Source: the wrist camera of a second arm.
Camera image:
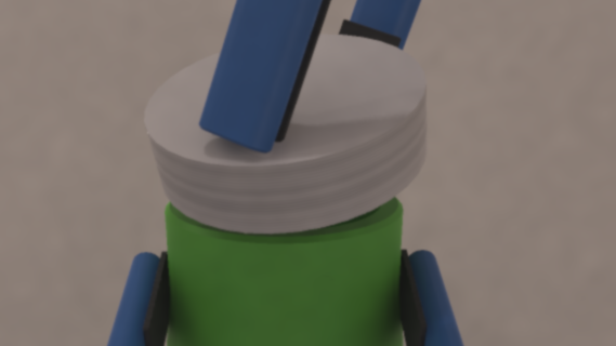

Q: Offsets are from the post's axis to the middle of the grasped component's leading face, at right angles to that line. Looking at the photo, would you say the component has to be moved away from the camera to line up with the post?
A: Yes
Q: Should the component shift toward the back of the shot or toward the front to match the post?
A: Toward the back
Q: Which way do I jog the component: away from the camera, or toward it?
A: away
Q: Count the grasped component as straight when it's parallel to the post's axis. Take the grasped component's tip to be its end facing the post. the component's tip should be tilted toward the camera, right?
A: yes
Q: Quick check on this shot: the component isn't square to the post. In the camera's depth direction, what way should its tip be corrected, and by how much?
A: Toward the camera, 17°
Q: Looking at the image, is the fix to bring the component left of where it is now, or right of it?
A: The fix is to bring it left.
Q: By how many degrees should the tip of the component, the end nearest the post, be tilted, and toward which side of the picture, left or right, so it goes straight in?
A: 7° to the left
